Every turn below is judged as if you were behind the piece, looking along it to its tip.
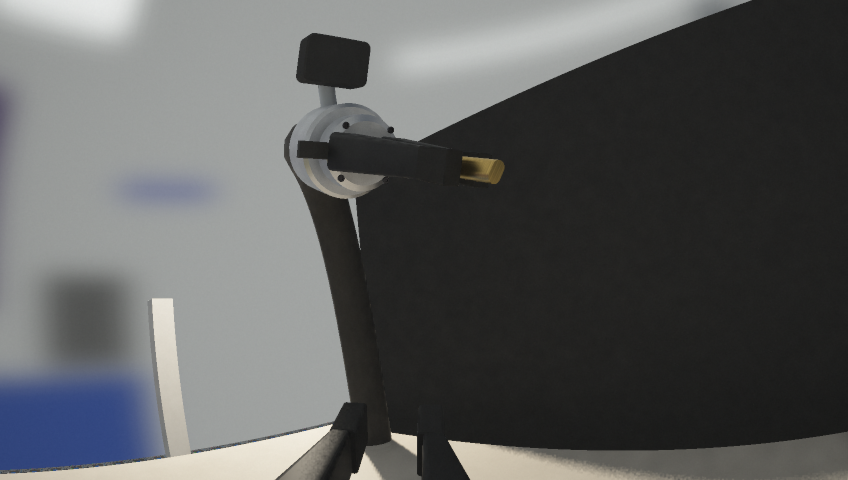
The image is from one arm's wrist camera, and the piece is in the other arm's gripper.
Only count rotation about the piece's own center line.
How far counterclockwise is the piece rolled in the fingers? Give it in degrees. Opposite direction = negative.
+23
